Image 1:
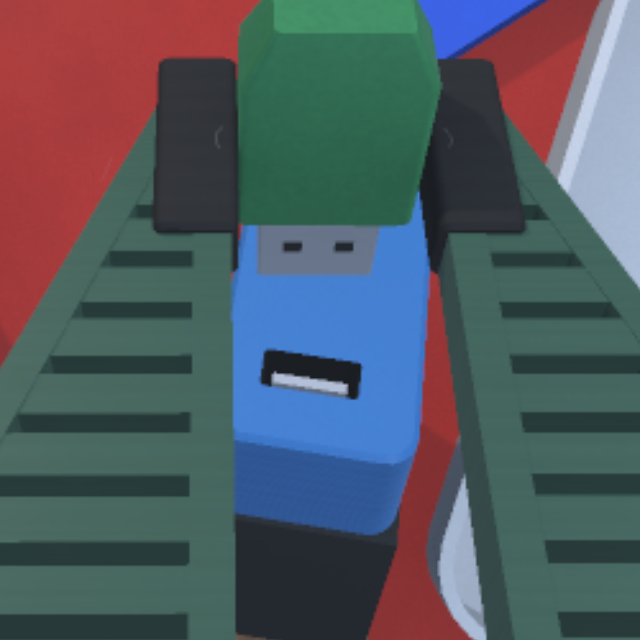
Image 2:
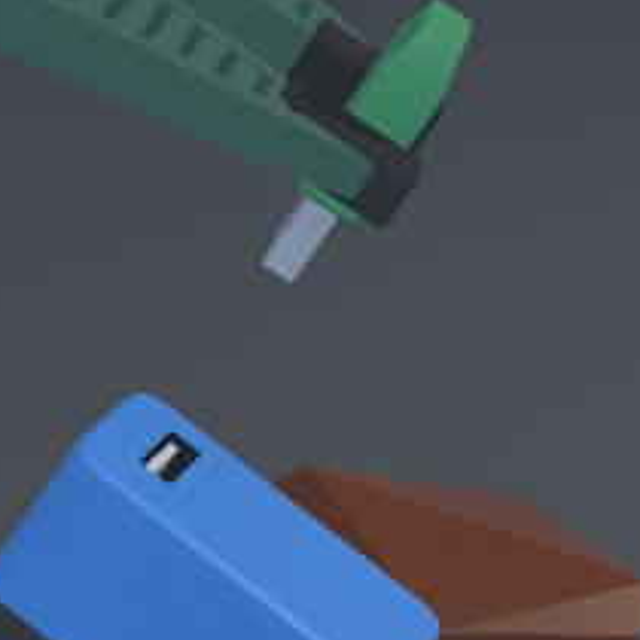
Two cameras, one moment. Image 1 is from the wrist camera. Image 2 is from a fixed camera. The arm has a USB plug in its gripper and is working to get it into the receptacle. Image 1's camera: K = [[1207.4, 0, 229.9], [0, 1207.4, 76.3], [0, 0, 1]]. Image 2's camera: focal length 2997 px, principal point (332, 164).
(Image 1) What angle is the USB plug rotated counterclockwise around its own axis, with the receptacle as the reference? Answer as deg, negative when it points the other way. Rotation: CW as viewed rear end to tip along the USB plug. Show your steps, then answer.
Across its tip, its midline runs from (257, 258) to (369, 258)
Matched to the receptacle, that would run from (257, 250) to (369, 266)
So it's rolled about 10° counterclockwise
=> 10
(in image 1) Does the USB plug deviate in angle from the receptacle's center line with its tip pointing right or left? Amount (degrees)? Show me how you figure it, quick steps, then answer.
Tip at (313, 258)
30 mm back along its center line: (336, 73)
If it were straight, that would be at (336, 73)
The difference has a component of 0.0 px left
At about 11.39 px/mm, that's 0.0 / 11.39 = 0.0 mm
Its rear end leans asin(0.0 / 30) = 0° that way
=> 0 degrees
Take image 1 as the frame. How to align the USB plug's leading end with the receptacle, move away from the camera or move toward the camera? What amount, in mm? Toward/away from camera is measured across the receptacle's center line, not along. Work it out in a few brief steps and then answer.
Image 1: tip at (313, 258), receptacle at (311, 373)
Image 2: tip at (284, 257), receptacle at (170, 457)
Let g be the gap along the axis, d the offset away from image 1's camera, and s the offset to the right in image 1
s ≈ -1.5 mm
In image 1 it looks 11.9 mm out along the axis: 0.46 g + 0.89 d + 0.01 s = 11.9
In image 2 it looks 29.1 mm out along the axis: 0.89 g - 0.04 d - 0.46 s = 29.1
Solving: g = 31.8 mm, d = -3.0 mm
=> away, 3.0 mm
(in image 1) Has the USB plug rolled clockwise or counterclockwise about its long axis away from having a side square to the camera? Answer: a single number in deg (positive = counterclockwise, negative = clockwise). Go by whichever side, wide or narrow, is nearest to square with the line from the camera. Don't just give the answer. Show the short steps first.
Across its tip, its midline runs from (257, 258) to (369, 258)
Square to the camera, that would run from (257, 250) to (369, 265)
So it's rolled about 9° counterclockwise
=> 9
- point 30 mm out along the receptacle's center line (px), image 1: (329, 245)
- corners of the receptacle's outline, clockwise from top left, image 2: (138, 460), (171, 429), (202, 453), (169, 485)
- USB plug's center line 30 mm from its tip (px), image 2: (411, 76)
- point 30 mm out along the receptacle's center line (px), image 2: (292, 286)
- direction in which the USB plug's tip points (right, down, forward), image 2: [-0.54, 0.76, 0.36]
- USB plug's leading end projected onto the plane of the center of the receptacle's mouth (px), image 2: (156, 439)
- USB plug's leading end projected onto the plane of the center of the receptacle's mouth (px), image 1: (296, 394)
